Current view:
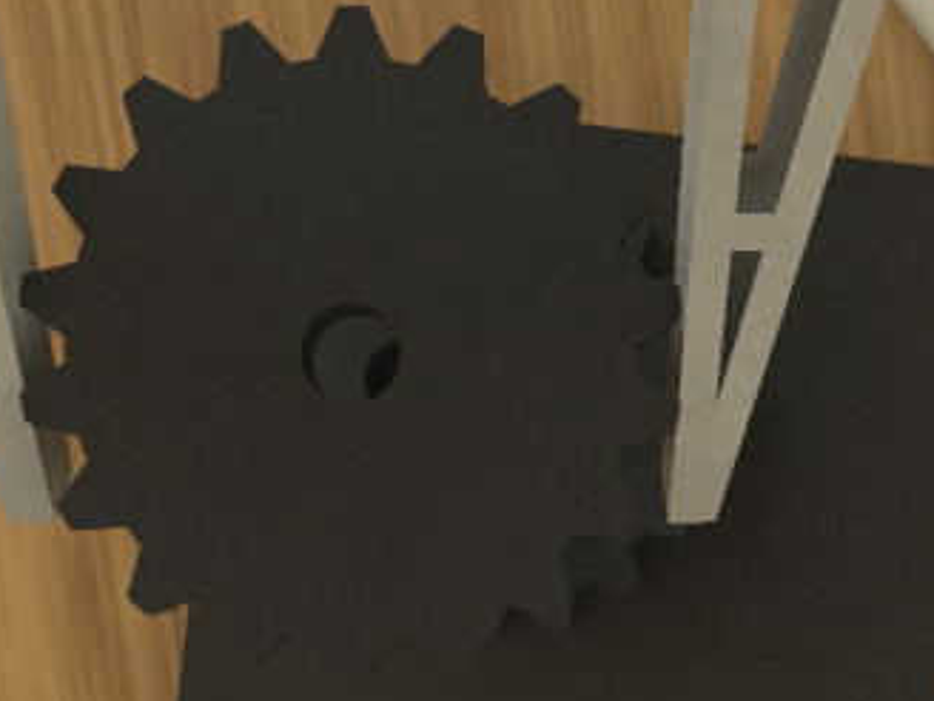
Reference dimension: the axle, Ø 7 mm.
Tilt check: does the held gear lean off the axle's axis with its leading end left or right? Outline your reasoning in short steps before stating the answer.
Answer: Leading end at (359, 363)
10 mm back along its center line: (347, 351)
If it were straight, that would be at (323, 353)
The difference has a component of 23.7 px right
At about 13.59 px/mm, that's 23.7 / 13.59 = 1.7 mm
Its back end leans asin(1.7 / 10) = 10° that way, so its leading end points left
Answer: left
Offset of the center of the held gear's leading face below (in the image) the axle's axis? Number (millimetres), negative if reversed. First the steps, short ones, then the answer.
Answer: Leading end at (359, 363), axle at (406, 381)
Gap along the axis ≈ 9.0 mm
Pushed straight on, it lands at (387, 372)
Its miss has a component of 9.4 px up in the image
Scale that way ≈ 12.4 px/mm
Offset = 9.4 / 12.4 = 0.8 mm
Answer: -0.8
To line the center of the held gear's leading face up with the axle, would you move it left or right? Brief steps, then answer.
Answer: Leading end at (359, 363), axle at (406, 381)
Gap along the axis ≈ 9.0 mm
Pushed straight on, it lands at (387, 372)
Its miss has a component of 18.6 px left
Scale that way ≈ 11.86 px/mm
Offset = 18.6 / 11.86 = 1.6 mm
Answer: right
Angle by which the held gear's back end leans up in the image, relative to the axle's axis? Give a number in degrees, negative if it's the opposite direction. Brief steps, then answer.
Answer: Leading end at (359, 363)
10 mm back along its center line: (347, 351)
If it were straight, that would be at (323, 353)
The difference has a component of 1.7 px up in the image
At about 14.32 px/mm, that's 1.7 / 14.32 = 0.1 mm
Its back end leans asin(0.1 / 10) = 1° that way, so its leading end points down in the image
Answer: 1
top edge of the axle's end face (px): (405, 337)
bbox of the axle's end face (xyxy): [364, 337, 447, 424]
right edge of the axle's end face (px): (447, 380)
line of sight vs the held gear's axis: 7°
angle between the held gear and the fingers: 55°
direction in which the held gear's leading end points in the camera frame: [0.00, -0.11, 0.99]
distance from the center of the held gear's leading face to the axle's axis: 1.7 mm
